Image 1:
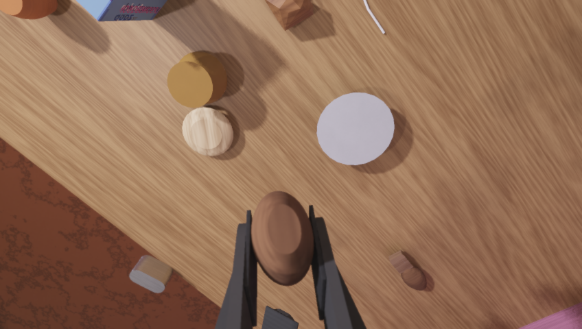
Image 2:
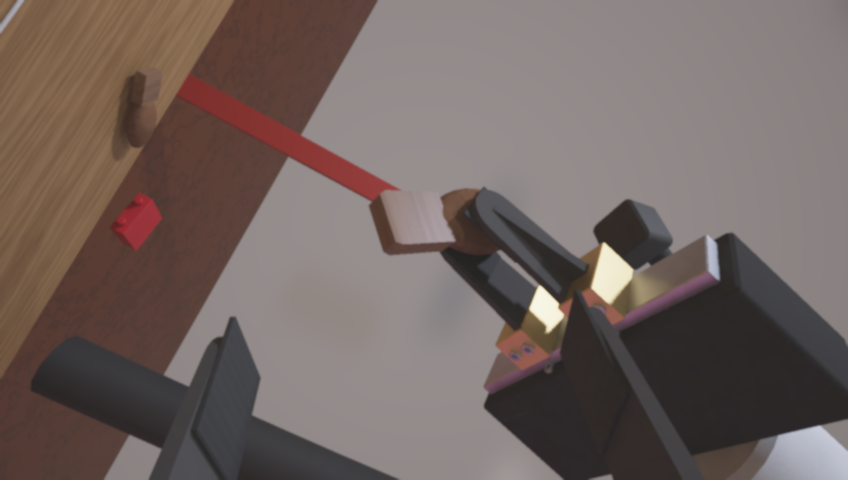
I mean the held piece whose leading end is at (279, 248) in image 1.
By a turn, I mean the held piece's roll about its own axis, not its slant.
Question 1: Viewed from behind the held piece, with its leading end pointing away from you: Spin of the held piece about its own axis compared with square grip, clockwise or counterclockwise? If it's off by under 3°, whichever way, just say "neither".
Counterclockwise
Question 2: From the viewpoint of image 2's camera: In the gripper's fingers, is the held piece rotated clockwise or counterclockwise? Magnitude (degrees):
6° clockwise
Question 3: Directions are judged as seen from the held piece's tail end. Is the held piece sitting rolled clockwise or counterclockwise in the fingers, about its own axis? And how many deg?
6° counterclockwise
